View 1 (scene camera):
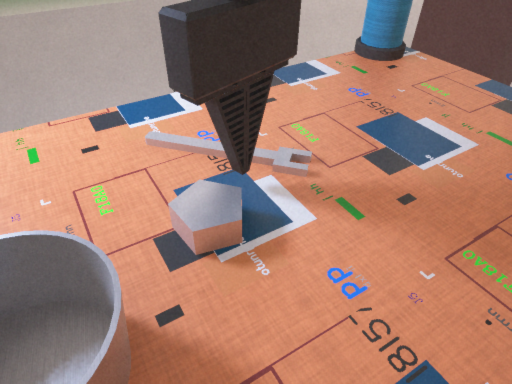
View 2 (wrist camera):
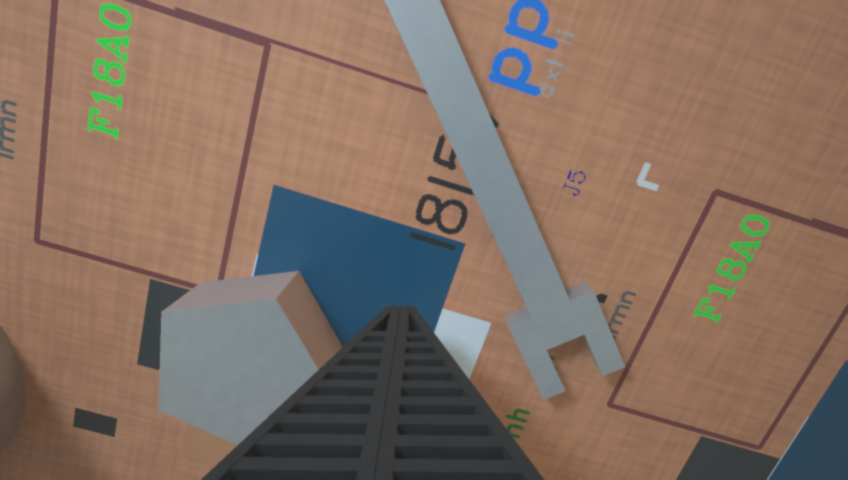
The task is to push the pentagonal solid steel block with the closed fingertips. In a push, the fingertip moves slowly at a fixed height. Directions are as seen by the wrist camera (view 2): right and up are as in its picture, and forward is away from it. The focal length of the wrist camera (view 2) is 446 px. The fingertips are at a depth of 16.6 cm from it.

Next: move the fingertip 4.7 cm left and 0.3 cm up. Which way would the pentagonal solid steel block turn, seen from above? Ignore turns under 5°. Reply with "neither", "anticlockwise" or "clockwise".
anticlockwise

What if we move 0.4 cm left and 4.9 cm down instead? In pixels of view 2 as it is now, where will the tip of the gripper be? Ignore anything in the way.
(390, 456)
